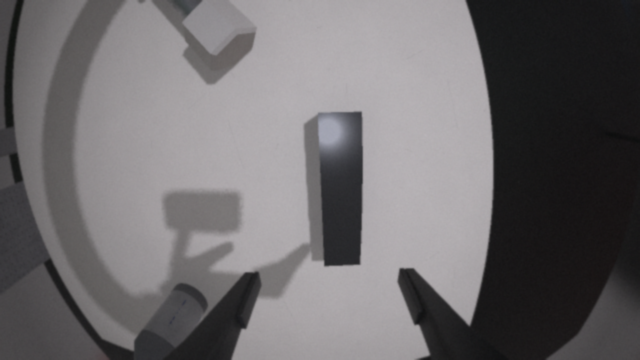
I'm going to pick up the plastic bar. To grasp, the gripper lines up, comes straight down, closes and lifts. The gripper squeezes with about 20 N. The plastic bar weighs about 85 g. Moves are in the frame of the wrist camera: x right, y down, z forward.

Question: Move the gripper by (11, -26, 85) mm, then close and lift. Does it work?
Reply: Yes.

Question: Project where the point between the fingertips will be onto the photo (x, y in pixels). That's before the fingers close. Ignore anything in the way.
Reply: (339, 204)
